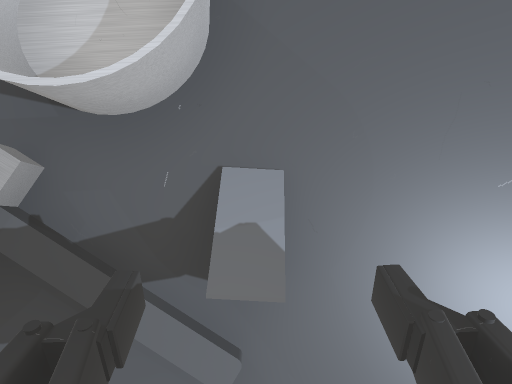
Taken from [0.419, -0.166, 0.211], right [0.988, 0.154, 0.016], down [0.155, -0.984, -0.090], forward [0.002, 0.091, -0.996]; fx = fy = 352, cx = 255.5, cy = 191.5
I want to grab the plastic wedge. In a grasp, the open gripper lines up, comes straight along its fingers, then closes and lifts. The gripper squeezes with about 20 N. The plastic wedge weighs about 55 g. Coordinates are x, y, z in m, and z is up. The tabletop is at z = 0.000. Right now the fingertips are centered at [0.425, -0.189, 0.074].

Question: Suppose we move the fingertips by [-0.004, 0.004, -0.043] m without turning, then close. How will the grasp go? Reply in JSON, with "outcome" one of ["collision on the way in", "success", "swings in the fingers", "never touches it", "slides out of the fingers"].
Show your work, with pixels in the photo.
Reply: Open fingertips: [162, 264] and [336, 260]
Their height above the table: 0.031 m
Way in: clear.
The fingers overlap it by 0.020 m from their tips.
Width at the pads: 0.037 m
Once gripped, the pads press on it head-on.
Weight: about 55 g
Center of mass: [248, 244]
The pads can hold that.
Answer: {"outcome": "success"}
